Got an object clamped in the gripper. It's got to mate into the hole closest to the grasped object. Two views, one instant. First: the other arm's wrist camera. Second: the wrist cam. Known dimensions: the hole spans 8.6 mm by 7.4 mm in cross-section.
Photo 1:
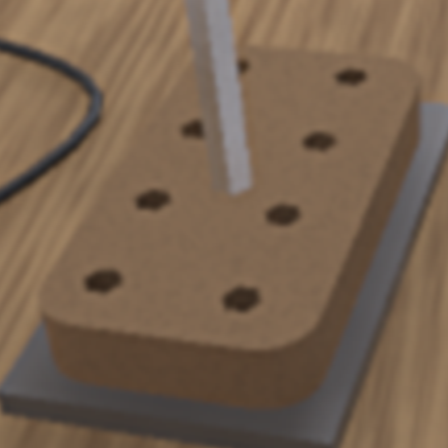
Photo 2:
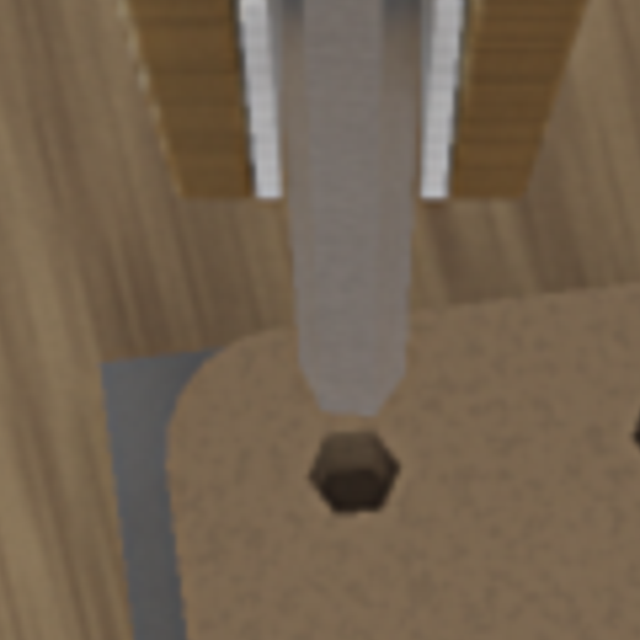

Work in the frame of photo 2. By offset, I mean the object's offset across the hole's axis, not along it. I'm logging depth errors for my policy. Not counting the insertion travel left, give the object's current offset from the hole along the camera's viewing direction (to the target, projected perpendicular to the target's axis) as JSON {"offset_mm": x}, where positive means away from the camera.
{"offset_mm": -2.0}
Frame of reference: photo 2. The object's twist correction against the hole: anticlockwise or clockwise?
The twist correction is anticlockwise.
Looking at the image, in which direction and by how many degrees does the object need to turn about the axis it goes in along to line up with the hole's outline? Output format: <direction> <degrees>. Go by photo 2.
counterclockwise 12
